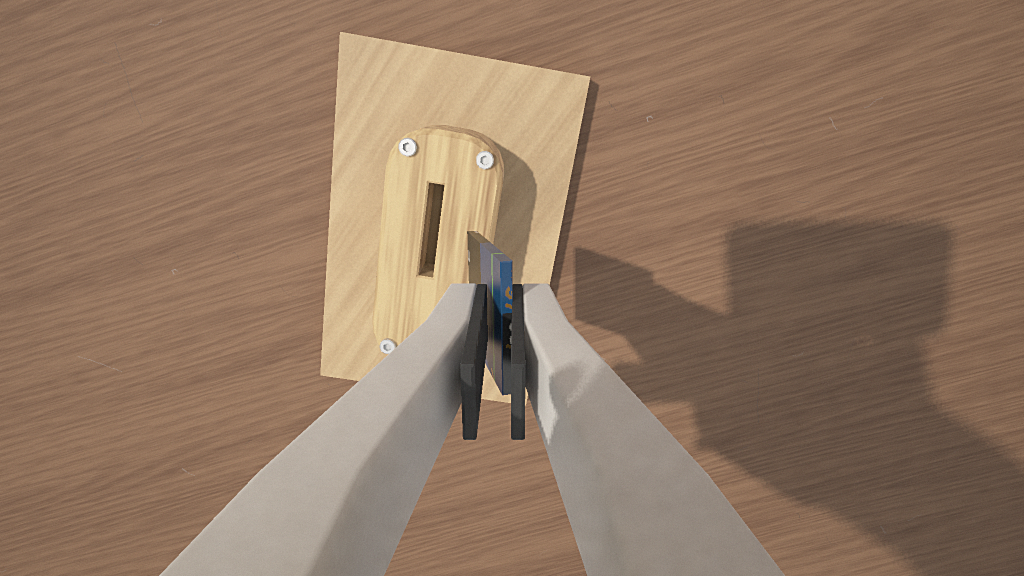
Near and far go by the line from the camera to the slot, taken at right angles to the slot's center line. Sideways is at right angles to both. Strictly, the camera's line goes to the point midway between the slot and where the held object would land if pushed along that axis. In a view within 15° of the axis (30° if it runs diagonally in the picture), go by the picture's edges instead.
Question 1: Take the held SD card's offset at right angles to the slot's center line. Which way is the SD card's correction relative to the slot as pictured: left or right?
Left
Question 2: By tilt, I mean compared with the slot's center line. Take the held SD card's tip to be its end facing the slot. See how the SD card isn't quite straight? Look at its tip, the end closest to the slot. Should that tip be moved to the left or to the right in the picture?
Right
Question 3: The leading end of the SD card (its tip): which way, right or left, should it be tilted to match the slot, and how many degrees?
Right, 11.8°
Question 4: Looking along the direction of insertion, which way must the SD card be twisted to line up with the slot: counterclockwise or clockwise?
clockwise
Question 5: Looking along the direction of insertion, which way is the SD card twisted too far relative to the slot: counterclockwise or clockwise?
counterclockwise
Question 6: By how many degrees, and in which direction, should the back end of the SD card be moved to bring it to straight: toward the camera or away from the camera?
9.4°, away from the camera
